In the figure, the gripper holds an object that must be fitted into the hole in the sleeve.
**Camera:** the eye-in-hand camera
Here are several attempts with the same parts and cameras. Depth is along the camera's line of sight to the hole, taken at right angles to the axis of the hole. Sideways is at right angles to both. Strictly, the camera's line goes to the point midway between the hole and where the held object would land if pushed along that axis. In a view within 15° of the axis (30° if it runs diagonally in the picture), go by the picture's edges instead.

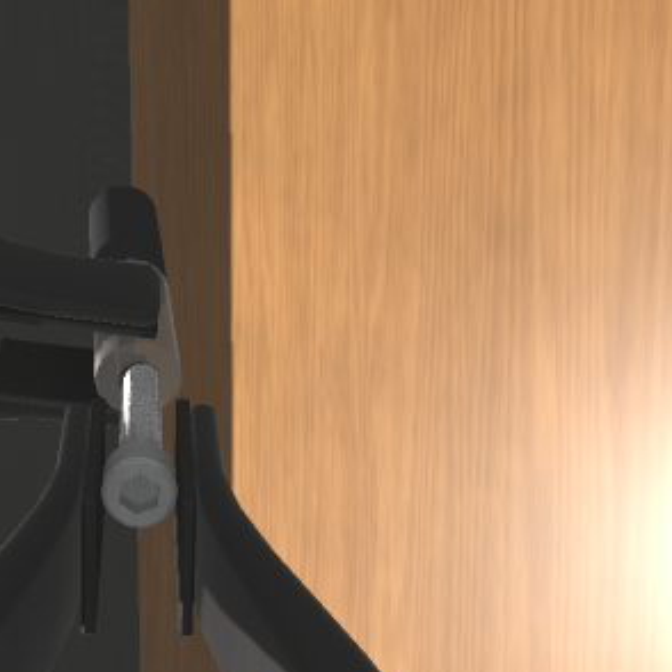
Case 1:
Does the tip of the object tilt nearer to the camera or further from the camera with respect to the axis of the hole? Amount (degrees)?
18 degrees further

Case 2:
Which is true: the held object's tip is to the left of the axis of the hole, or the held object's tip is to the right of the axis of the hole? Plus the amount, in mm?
0.4 mm right

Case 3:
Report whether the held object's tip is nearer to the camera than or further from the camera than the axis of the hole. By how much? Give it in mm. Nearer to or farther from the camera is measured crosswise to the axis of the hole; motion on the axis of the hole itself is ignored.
2.7 mm nearer

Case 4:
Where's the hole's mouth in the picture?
[138, 379]

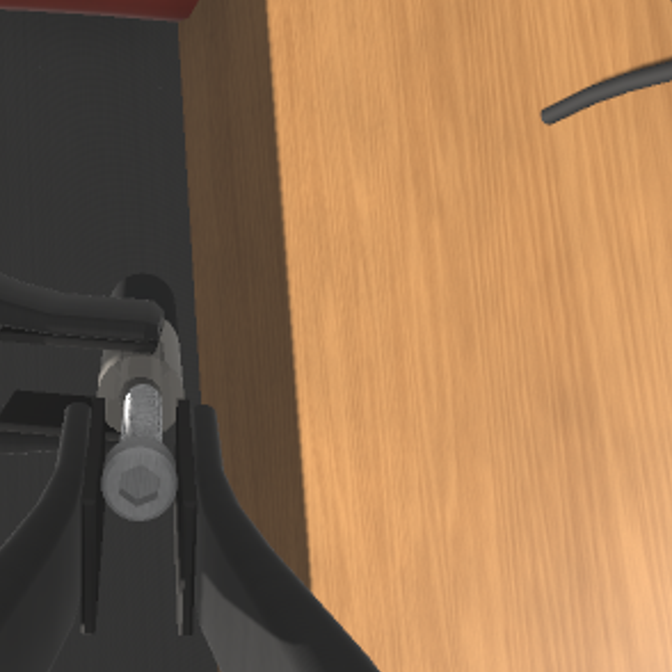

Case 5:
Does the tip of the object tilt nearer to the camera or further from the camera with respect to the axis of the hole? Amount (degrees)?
6 degrees further

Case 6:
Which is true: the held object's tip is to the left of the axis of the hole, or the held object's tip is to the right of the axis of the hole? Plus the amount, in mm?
0.4 mm right

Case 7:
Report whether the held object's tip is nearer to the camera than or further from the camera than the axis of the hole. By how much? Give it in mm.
1.2 mm nearer

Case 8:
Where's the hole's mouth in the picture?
[140, 396]

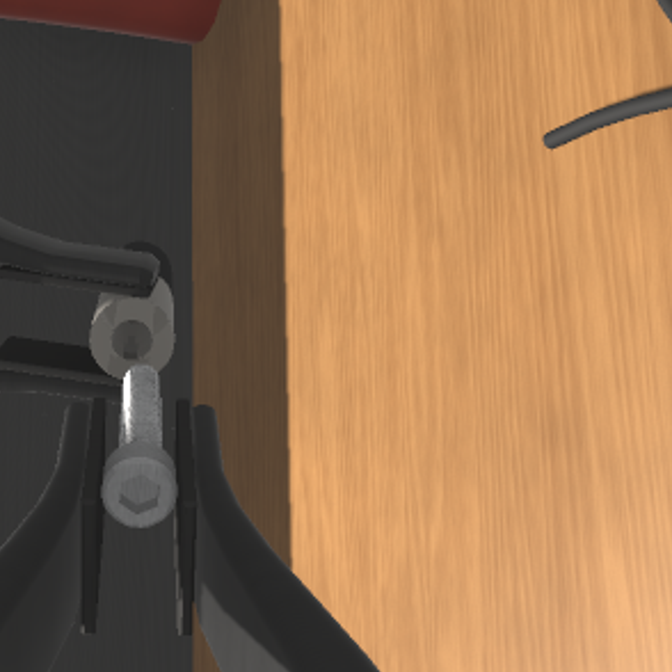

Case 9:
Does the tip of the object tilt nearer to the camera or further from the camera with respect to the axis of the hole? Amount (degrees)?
2 degrees nearer

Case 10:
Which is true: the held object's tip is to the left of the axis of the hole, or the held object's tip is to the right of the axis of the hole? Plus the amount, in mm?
2.2 mm right

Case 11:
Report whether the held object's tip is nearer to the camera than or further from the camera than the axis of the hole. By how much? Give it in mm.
3.8 mm further

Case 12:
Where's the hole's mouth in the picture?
[131, 340]

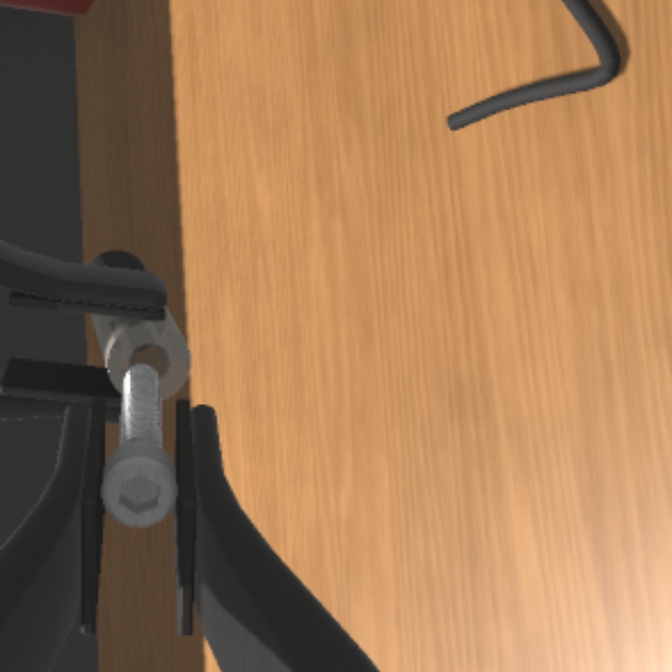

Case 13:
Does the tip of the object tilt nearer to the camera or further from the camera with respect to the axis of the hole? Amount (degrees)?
3 degrees further

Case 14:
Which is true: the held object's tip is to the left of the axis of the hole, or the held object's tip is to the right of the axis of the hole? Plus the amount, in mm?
2.3 mm left

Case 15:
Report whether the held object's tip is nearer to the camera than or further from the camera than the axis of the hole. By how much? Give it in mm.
1.5 mm nearer

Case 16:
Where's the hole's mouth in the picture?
[149, 363]

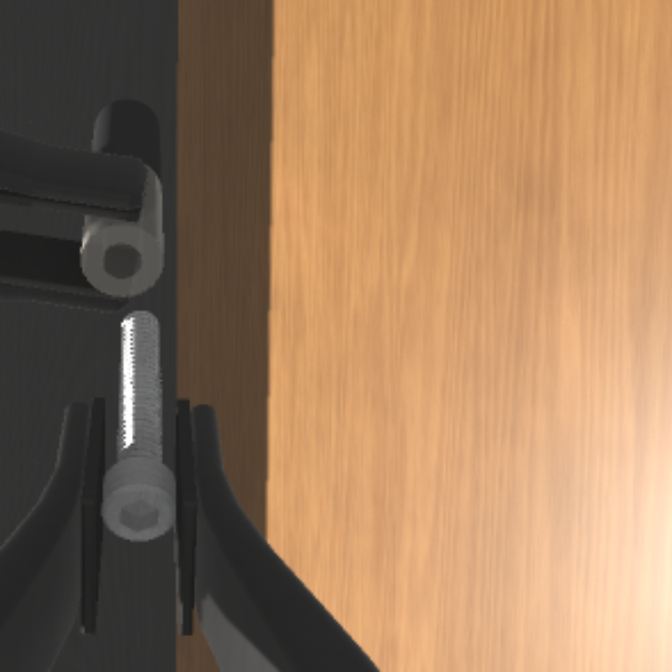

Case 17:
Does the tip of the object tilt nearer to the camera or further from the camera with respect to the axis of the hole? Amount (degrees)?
0 degrees

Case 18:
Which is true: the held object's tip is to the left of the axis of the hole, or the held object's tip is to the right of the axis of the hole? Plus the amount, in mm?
3.3 mm right

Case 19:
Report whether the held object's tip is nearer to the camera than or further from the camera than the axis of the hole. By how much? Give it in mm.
0.2 mm further

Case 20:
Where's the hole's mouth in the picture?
[122, 261]

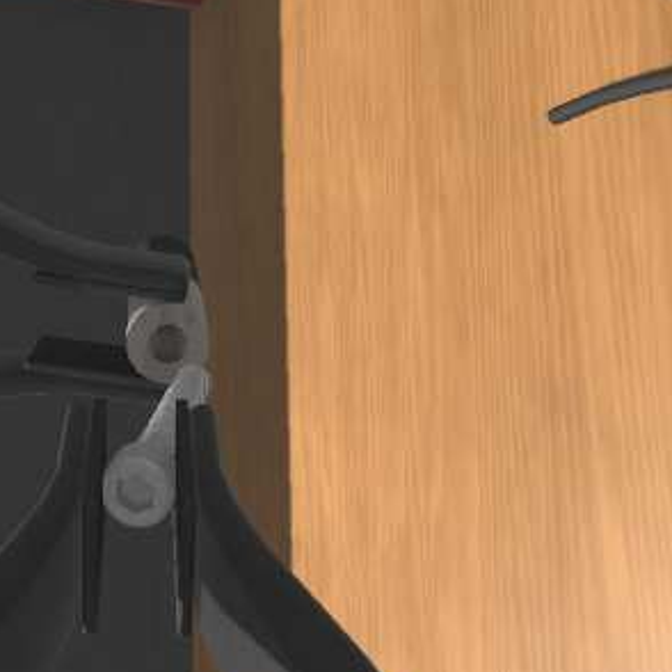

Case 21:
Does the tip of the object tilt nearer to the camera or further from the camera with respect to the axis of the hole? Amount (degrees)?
1 degree further

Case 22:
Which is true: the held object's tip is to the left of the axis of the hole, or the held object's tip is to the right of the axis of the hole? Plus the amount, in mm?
3.7 mm right

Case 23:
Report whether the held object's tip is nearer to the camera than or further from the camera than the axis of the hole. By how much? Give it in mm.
1.8 mm further

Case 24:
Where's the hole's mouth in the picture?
[167, 344]

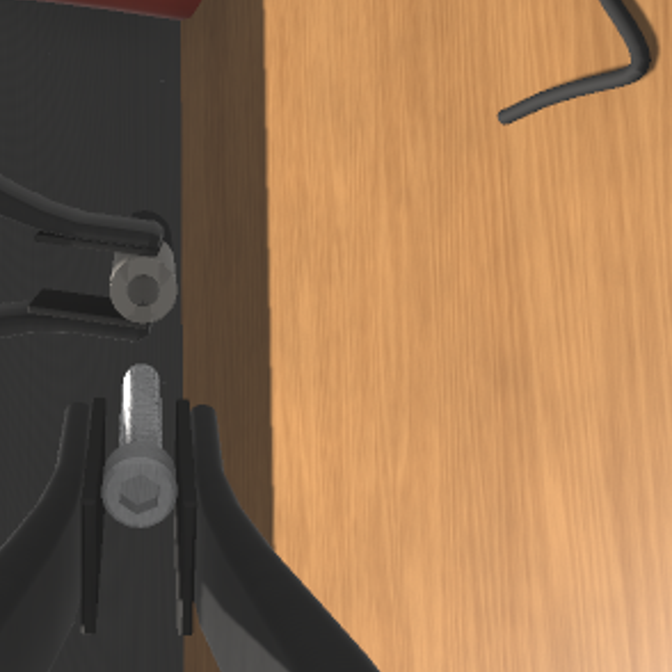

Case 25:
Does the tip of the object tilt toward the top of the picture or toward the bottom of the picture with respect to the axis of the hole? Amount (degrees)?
0 degrees

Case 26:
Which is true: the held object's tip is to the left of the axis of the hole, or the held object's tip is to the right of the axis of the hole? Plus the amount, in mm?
0.0 mm

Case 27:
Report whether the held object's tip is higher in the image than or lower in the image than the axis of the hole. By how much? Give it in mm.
0.0 mm

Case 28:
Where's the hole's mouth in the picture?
[143, 290]
